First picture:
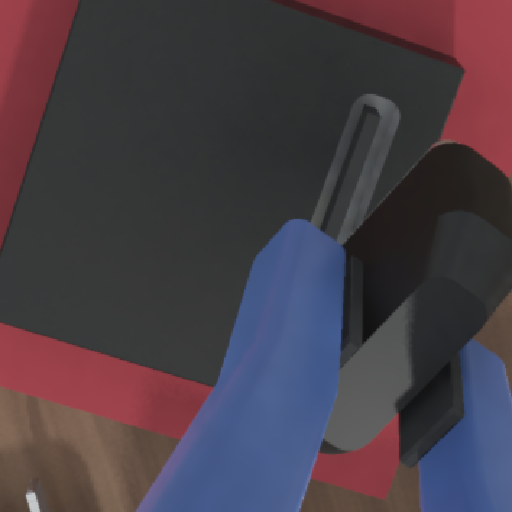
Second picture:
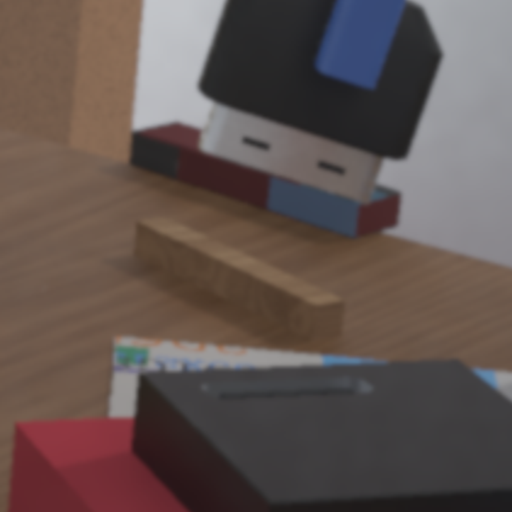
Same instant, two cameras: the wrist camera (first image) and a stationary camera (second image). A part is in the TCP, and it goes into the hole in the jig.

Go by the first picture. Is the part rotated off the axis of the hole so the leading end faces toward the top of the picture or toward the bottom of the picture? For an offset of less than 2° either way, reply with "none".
up
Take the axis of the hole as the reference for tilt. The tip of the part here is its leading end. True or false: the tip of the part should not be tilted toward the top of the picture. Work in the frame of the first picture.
True
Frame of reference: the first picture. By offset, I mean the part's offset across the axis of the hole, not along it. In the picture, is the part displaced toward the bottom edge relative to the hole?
No
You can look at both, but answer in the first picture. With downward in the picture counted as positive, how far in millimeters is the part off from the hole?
-3.1 mm
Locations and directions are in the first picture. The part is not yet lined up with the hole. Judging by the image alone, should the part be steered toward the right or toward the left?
Toward the left
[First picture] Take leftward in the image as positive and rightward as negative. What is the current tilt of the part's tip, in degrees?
-5°
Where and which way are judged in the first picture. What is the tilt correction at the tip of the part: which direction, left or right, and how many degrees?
Left, 5°
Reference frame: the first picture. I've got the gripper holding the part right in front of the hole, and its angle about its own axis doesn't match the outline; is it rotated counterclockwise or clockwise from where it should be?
It's rotated 19° clockwise from where it should be.
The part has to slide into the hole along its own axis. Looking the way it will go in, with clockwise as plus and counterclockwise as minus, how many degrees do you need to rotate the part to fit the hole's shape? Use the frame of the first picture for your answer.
-19°
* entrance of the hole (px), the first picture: [349, 188]
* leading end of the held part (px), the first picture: [392, 227]
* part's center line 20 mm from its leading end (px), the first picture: [393, 306]
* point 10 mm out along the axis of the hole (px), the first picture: [353, 203]
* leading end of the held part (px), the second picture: [283, 174]
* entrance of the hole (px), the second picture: [288, 387]
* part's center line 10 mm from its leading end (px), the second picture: [303, 116]
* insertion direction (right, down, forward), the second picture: [-0.10, 0.94, 0.32]
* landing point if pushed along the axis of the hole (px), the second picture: [261, 384]
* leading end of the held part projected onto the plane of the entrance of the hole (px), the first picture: [371, 167]
